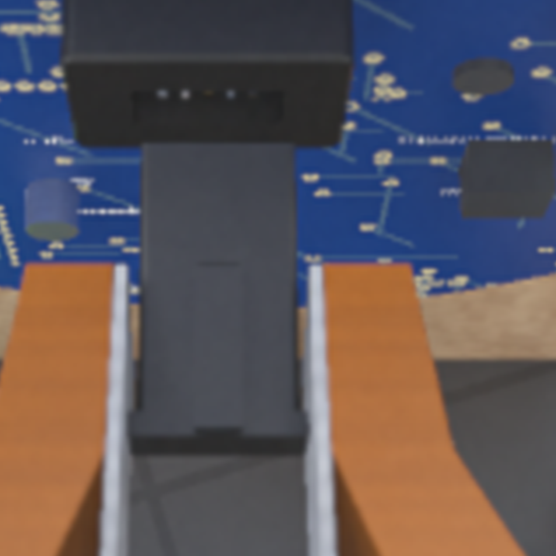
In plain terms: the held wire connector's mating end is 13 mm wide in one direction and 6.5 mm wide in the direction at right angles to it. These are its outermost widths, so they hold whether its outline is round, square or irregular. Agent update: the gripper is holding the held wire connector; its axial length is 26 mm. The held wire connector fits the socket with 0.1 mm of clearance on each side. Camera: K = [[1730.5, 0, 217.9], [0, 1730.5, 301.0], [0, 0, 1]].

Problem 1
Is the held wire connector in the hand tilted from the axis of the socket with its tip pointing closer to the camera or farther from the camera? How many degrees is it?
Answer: 0 degrees
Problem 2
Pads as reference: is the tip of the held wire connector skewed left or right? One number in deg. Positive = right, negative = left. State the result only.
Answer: 0
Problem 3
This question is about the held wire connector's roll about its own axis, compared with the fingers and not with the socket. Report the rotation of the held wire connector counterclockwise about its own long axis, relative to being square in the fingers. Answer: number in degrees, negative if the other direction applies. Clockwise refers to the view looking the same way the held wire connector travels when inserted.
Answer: 0
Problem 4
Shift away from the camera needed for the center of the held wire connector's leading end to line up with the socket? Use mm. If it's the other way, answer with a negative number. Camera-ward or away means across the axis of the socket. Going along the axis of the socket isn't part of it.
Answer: 3.0
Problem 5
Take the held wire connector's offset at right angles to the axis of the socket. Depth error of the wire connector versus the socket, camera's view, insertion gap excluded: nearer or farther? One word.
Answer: nearer
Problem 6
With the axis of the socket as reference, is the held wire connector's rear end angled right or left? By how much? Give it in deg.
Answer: 0 degrees
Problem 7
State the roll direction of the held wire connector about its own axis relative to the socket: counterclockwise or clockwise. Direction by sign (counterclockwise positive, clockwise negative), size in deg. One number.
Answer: 0
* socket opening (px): (207, 107)
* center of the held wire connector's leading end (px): (218, 155)
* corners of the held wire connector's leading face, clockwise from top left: (140, 139), (296, 139), (292, 170), (143, 170)
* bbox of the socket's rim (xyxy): [130, 90, 284, 123]
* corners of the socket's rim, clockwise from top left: (130, 90), (284, 90), (281, 123), (134, 123)
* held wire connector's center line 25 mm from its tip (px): (218, 439)
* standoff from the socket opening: 6.0 mm
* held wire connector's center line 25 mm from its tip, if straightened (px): (218, 439)
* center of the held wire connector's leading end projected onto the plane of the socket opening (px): (218, 91)
